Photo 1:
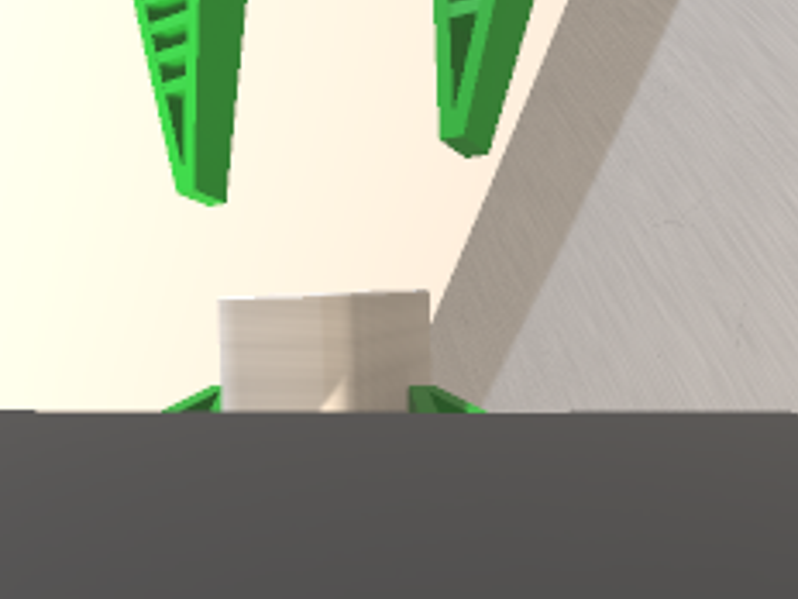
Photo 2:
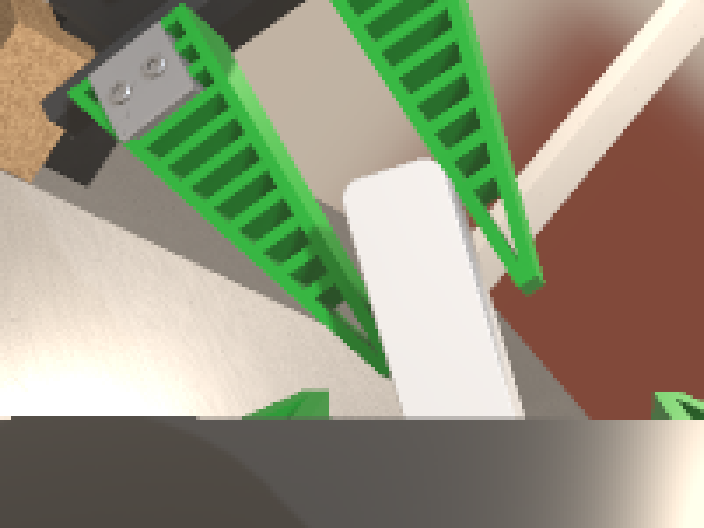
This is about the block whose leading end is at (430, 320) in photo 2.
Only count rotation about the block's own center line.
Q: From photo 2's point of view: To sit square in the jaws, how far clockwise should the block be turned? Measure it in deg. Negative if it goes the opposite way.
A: -17
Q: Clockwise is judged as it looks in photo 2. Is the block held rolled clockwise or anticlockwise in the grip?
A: Clockwise
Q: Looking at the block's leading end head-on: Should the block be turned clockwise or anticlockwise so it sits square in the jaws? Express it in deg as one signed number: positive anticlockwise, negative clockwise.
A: +17
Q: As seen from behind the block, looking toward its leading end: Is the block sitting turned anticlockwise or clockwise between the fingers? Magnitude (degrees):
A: Anticlockwise, 17°
